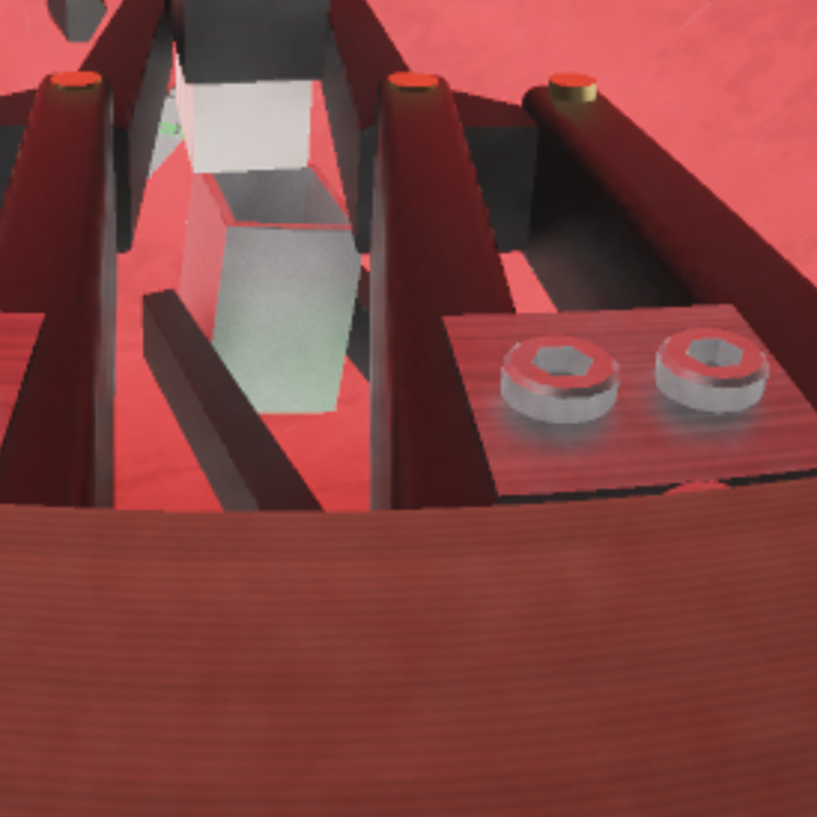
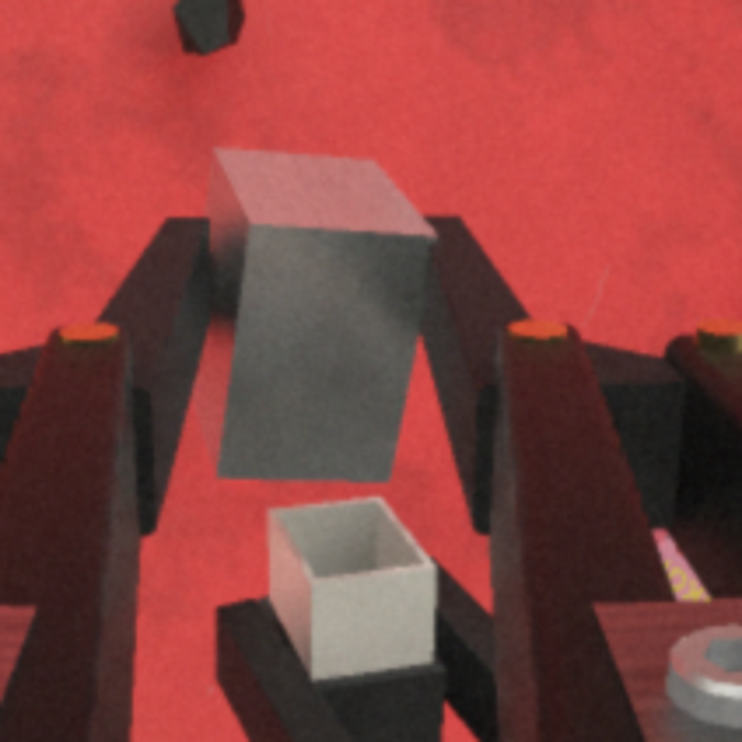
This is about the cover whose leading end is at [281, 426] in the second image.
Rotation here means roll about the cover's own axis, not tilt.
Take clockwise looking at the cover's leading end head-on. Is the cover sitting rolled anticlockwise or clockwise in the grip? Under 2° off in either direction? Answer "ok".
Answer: Clockwise
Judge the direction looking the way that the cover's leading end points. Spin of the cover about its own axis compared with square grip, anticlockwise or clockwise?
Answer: Anticlockwise
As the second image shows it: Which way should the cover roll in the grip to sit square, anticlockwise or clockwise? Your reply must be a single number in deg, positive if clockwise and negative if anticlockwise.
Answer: 12
